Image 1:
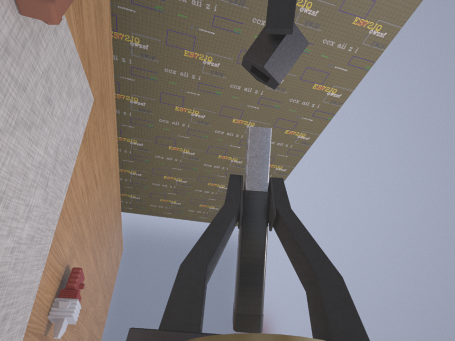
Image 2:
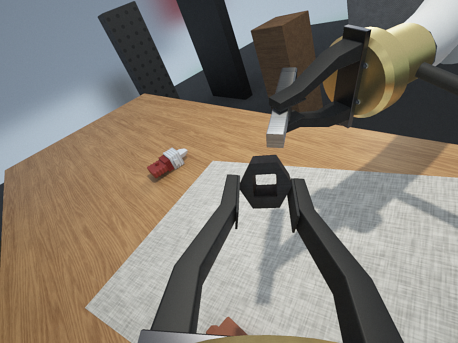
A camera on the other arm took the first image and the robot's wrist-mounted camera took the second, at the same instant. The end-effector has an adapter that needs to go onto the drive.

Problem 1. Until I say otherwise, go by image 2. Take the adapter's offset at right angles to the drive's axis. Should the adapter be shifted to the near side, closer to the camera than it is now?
Yes

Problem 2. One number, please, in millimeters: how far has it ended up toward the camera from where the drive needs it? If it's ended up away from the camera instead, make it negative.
-2.0 mm

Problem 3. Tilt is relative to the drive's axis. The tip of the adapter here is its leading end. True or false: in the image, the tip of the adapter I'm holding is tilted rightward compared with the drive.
False

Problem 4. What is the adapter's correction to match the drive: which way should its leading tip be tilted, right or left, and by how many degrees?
Right, 2 degrees

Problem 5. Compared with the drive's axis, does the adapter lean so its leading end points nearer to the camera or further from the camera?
further

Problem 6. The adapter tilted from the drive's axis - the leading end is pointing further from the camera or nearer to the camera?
further

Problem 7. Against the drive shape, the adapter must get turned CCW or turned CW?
CW

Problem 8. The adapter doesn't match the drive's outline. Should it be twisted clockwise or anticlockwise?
clockwise

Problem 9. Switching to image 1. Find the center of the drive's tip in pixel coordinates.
[259, 129]

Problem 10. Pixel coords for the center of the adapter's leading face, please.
[259, 74]

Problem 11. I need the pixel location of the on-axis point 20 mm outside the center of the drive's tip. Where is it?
[261, 96]

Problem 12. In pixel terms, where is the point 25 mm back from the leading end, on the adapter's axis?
[284, 39]

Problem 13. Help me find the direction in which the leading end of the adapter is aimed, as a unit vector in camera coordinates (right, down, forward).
[-0.58, 0.81, 0.07]

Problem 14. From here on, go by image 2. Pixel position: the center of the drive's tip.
[274, 141]

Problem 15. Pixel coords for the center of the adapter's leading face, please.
[265, 174]

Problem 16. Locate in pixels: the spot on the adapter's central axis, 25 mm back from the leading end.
[264, 184]

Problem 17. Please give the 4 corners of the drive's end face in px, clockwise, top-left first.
[265, 133], [283, 134], [283, 148], [266, 147]

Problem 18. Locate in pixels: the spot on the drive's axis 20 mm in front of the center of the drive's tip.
[271, 159]

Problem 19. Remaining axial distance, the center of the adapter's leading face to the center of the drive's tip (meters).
0.0339 m

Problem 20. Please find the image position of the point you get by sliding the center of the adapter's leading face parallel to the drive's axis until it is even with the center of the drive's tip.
[272, 142]

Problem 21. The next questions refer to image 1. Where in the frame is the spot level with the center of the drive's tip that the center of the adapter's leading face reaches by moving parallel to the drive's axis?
[256, 130]
